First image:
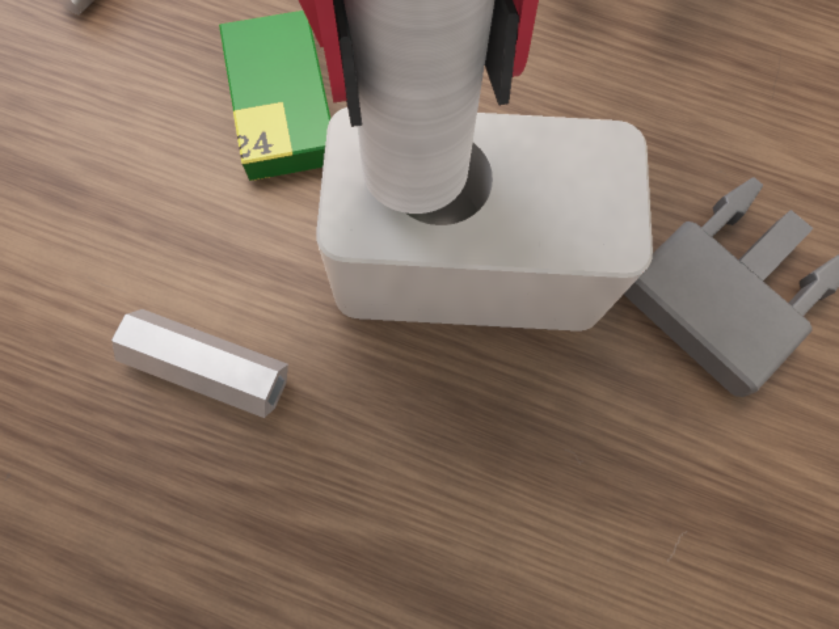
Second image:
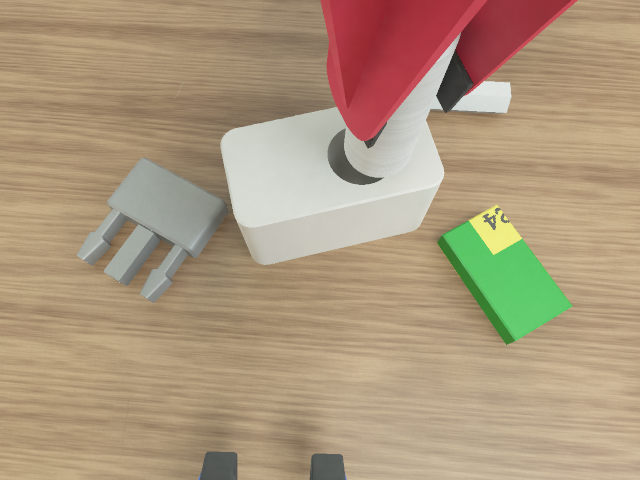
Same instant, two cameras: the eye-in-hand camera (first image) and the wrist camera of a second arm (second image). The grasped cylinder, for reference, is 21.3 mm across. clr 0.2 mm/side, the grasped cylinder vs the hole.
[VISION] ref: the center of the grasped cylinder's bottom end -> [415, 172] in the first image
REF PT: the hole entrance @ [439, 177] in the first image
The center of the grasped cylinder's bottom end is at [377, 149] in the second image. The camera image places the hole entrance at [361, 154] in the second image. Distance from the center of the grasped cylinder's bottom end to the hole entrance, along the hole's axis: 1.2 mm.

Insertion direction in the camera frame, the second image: [0.01, 0.34, 0.94]

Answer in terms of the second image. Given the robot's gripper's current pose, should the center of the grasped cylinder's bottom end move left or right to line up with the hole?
Left

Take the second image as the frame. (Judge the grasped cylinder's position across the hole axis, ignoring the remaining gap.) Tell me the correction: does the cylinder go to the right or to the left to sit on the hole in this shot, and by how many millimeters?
To the left, 4.7 millimeters
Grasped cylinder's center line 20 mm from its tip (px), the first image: [416, 109]
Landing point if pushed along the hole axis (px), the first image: [414, 175]
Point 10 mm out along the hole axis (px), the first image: [442, 151]
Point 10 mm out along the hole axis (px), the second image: [363, 137]

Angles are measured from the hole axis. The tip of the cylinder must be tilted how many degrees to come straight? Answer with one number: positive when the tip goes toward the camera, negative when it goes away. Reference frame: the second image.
+3°

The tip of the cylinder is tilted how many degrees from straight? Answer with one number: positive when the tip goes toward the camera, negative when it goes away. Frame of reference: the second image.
-3°

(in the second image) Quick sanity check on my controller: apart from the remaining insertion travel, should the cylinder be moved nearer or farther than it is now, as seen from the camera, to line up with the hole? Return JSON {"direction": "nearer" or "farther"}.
{"direction": "nearer"}

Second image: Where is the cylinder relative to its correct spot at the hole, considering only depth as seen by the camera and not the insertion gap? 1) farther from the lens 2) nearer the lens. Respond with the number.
1
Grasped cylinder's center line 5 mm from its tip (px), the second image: [379, 141]
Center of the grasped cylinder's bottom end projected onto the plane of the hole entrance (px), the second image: [376, 151]
